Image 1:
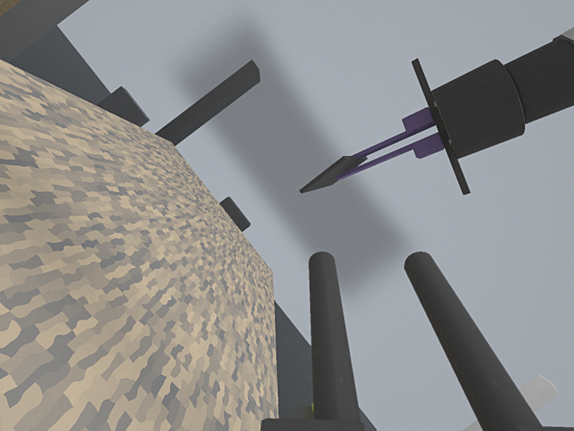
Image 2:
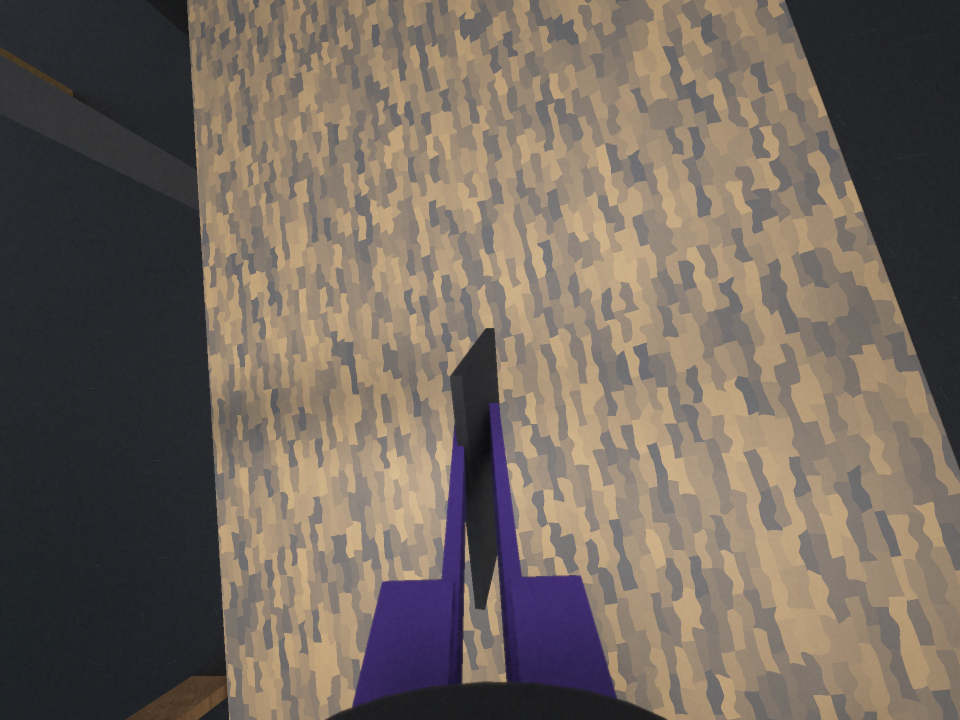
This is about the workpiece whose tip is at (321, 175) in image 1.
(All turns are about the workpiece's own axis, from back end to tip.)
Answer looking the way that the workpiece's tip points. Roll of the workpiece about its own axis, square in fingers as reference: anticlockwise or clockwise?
Clockwise
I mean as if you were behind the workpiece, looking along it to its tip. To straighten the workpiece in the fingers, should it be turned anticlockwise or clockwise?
Anticlockwise
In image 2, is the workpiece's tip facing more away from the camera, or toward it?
Away
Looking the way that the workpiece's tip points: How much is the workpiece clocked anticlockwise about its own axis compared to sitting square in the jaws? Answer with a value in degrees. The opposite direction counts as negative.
-14
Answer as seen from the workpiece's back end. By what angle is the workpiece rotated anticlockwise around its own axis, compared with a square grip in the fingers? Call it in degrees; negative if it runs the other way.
-14
